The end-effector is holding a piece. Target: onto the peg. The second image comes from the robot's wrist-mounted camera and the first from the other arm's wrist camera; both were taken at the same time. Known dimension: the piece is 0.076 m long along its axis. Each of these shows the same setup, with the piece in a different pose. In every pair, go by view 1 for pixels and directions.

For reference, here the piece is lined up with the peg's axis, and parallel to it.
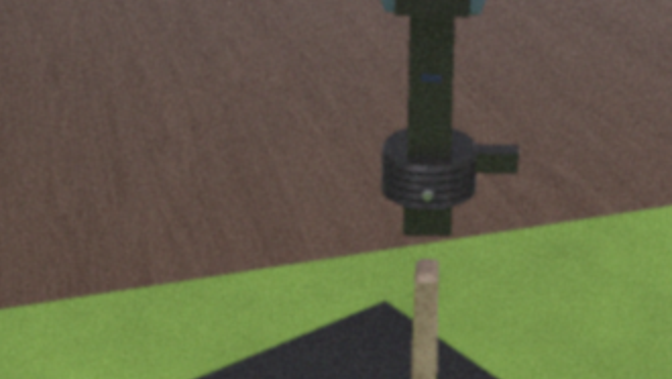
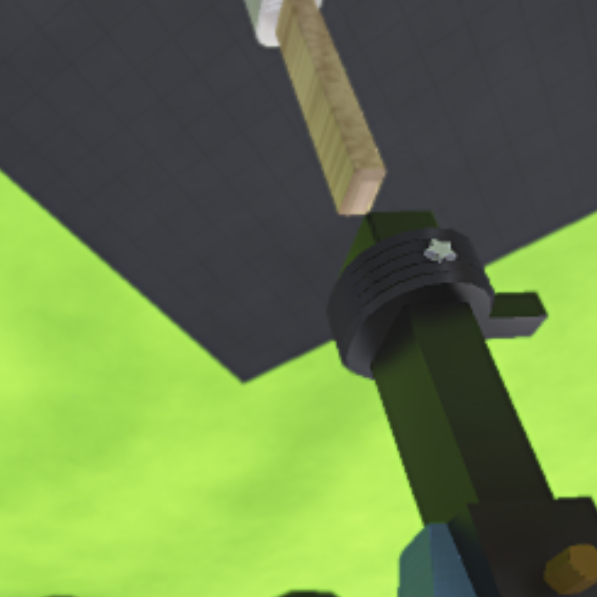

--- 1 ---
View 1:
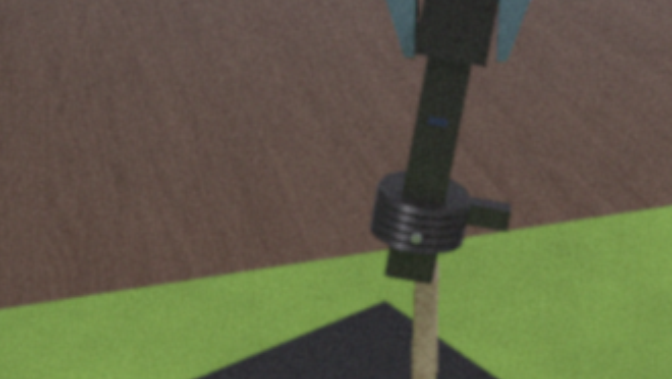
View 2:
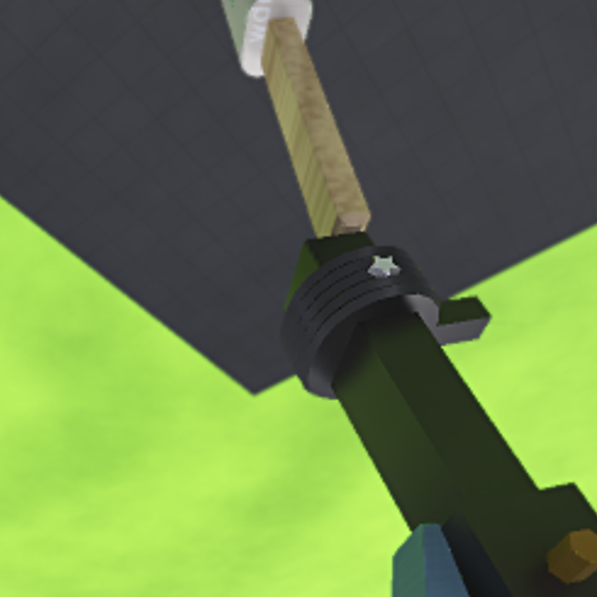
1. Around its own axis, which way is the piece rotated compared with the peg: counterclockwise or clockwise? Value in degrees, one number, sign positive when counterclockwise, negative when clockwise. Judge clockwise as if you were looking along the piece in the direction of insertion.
-2
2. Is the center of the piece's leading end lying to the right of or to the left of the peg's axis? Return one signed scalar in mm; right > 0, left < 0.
-3.7
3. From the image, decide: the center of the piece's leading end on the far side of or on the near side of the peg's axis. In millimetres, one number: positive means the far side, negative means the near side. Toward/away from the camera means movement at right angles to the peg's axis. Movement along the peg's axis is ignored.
-3.8
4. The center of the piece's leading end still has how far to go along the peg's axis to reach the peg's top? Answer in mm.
2.0 mm

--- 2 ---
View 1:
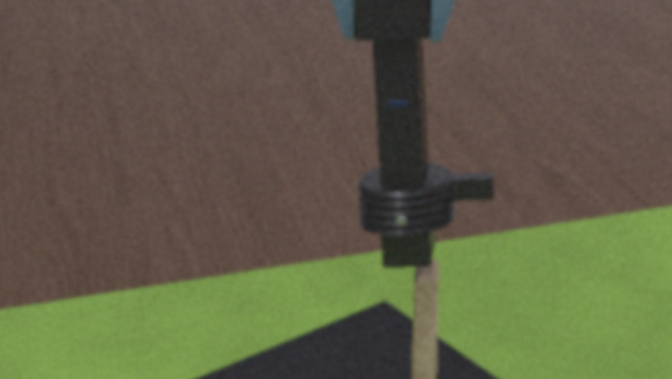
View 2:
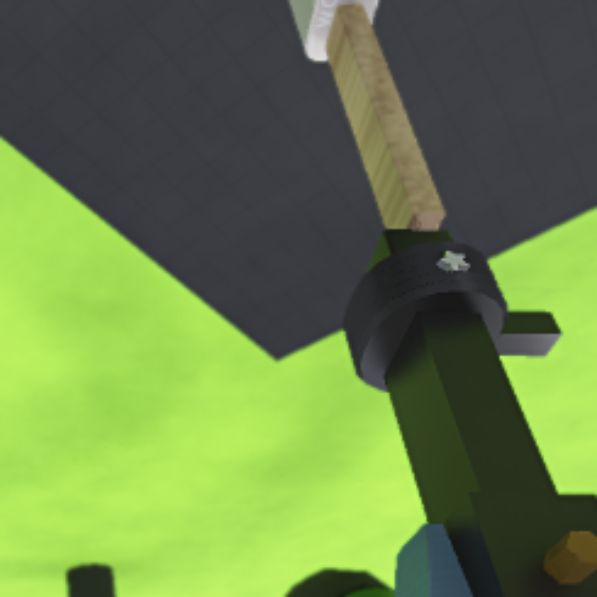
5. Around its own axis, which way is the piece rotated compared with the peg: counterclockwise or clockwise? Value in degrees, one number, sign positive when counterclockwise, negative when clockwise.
-2
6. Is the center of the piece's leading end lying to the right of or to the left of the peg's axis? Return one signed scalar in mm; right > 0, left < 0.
-3.9
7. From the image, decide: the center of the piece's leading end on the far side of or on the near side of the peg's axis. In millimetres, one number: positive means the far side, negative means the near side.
-1.5
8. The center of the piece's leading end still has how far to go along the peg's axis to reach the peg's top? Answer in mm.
3.6 mm
